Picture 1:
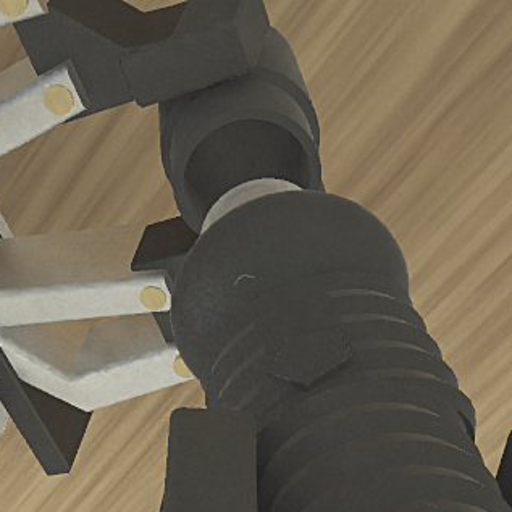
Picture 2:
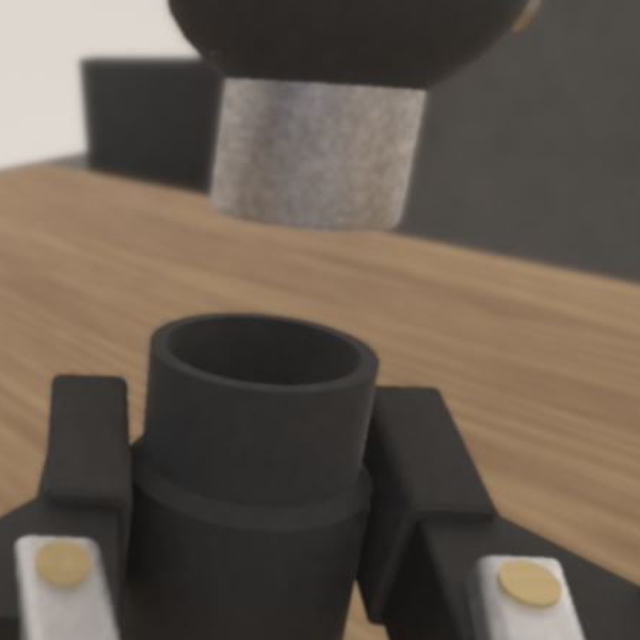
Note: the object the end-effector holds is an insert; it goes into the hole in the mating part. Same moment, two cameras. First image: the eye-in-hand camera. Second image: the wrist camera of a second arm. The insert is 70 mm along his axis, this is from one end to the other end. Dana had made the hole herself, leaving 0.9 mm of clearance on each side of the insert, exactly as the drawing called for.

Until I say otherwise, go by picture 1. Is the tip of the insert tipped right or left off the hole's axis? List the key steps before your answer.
Tip at [259, 233]
50 mm back along its center line: [355, 471]
If it were straight, that would be at [307, 471]
The difference has a component of 47.1 px right
At about 10.53 px/mm, that's 47.1 / 10.53 = 4.5 mm
Its tail end leans asin(4.5 / 50) = 5° that way, so its tip points left
Final answer: left

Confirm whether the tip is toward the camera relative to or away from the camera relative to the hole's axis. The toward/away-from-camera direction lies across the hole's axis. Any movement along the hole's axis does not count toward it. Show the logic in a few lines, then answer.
Picture 1: tip at [259, 233], hole at [246, 181]
Picture 2: tip at [301, 217], hole at [261, 347]
Let g be the gap along the axis, d the offset away from picture 1's camera, and s the offset to the right in picture 1
s ≈ 0.3 mm
In picture 1 it looks 7.0 mm out along the axis: 0.42 g + 0.91 d = 7.0
In picture 2 it looks 11.8 mm out along the axis: 0.94 g + 0.02 d + 0.34 s = 11.8
Solving: g = 12.4 mm, d = 2.0 mm
Final answer: away

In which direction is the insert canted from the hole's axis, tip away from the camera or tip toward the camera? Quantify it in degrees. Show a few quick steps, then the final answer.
If it were straight, the insert would be seen about 28° from end-on
It's seen about 29° from end-on
Its tail end leans 29 - 28 = 1° away from the camera, so its tip points toward the camera
Final answer: 1° toward
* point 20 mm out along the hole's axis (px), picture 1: [259, 247]
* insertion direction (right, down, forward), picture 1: [0.01, -0.64, 0.77]
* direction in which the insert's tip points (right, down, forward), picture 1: [-0.08, -0.64, 0.77]
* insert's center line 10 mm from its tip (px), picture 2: [320, 98]
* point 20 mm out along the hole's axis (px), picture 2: [290, 128]
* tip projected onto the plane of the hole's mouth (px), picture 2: [283, 348]
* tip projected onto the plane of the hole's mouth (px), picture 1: [251, 193]
